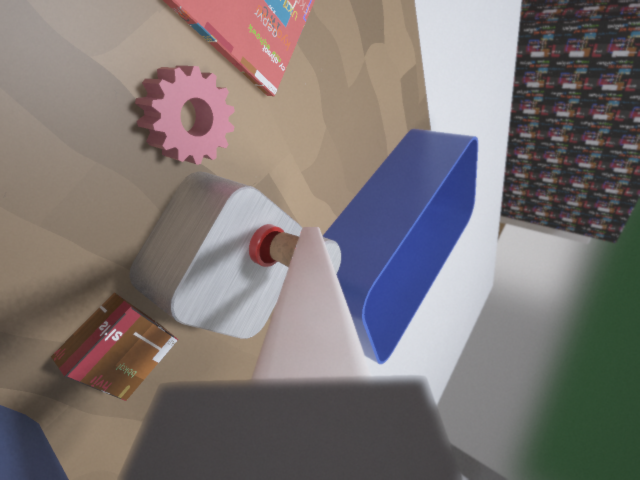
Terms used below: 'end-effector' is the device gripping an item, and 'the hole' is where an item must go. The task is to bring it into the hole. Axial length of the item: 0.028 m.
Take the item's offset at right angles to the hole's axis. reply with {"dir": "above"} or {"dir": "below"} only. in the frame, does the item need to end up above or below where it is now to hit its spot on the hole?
{"dir": "below"}
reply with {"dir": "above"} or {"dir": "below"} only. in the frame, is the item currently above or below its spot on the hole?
{"dir": "above"}
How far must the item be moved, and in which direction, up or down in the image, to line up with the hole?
2.0 mm down
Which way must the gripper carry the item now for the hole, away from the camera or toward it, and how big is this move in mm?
Toward the camera, 2.9 mm.
